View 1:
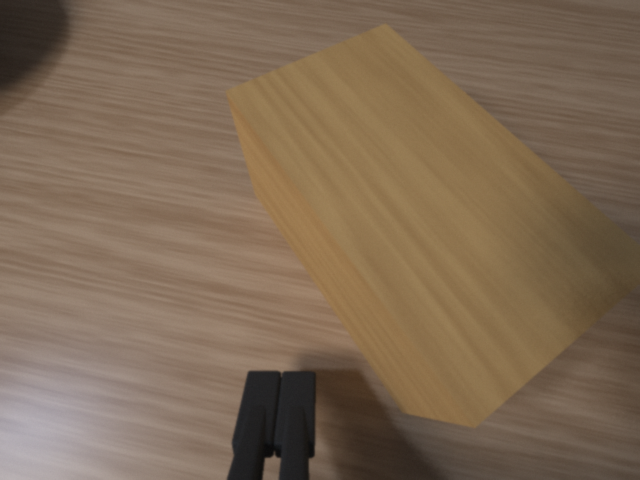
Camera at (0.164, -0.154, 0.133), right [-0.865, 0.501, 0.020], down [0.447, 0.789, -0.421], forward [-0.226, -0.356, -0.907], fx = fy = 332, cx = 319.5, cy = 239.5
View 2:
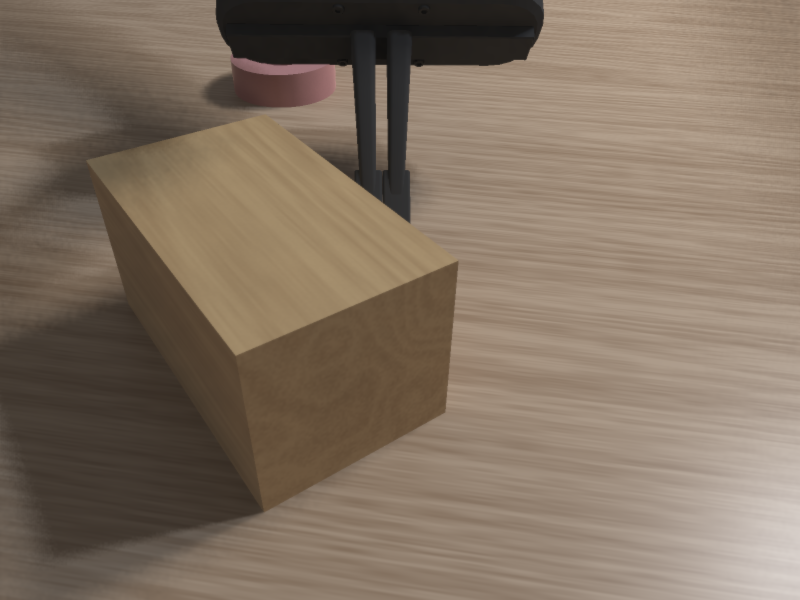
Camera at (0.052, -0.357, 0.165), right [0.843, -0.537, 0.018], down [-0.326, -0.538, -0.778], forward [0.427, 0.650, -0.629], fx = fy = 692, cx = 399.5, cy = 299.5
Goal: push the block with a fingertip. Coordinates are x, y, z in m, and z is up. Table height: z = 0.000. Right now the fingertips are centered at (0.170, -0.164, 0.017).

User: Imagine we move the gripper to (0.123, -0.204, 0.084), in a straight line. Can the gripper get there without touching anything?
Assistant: No.
